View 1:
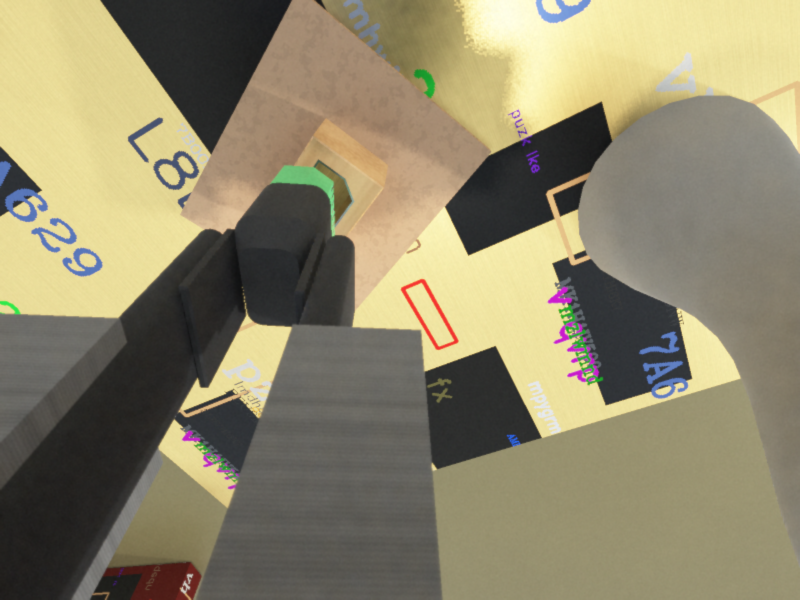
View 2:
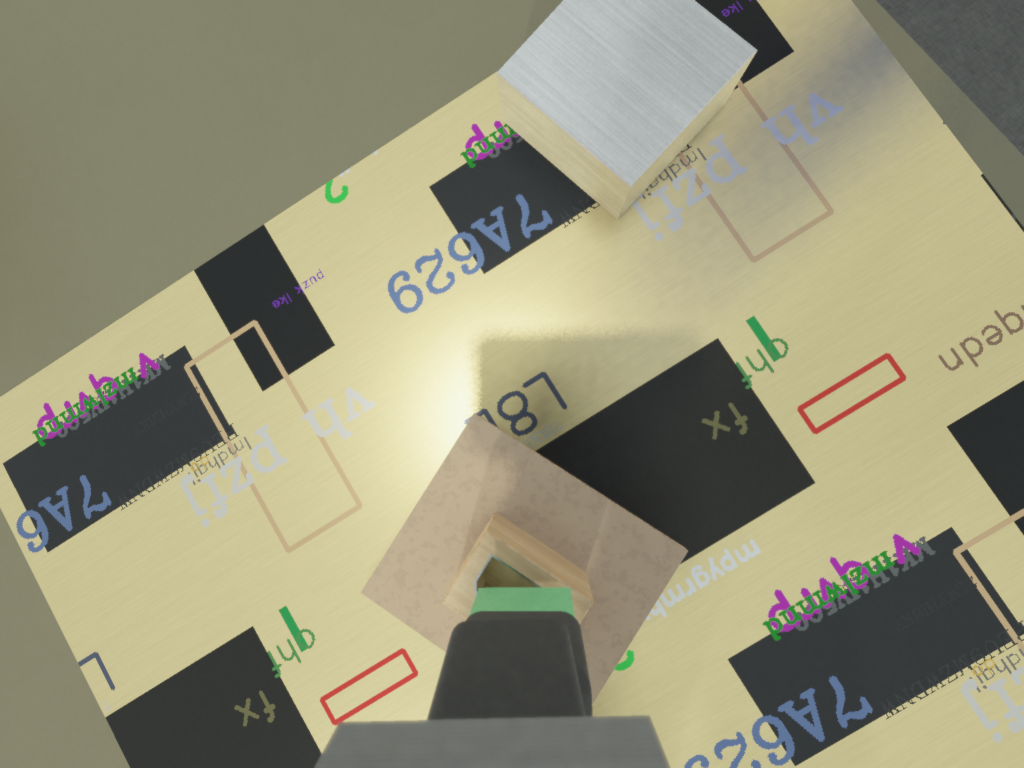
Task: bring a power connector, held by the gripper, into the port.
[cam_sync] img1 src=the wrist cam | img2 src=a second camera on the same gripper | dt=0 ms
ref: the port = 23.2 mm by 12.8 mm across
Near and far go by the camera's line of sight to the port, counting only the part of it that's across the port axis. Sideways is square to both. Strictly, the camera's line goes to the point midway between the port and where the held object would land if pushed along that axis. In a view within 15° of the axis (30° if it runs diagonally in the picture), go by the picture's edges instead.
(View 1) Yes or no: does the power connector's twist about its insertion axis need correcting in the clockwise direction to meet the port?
Yes

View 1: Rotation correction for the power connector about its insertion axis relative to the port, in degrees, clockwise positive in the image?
+34

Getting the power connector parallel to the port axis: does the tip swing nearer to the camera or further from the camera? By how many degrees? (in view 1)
0°

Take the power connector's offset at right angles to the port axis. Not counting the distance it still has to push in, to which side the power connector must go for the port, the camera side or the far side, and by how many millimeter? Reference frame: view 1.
To the far side, 2 mm.

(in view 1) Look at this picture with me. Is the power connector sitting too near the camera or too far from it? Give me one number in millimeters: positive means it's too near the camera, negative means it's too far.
+2 mm
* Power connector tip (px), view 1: (311, 209)
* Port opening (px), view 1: (316, 209)
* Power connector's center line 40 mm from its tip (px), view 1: (272, 288)
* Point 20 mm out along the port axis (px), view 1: (301, 241)
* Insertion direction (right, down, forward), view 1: [0.02, -0.55, 0.83]
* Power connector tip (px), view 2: (525, 612)
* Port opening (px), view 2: (516, 602)
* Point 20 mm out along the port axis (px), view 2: (511, 645)
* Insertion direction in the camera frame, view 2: [0.07, 0.05, 1.00]
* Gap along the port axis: 6 mm
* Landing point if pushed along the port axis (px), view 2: (526, 601)
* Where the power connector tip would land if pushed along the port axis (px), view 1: (315, 201)
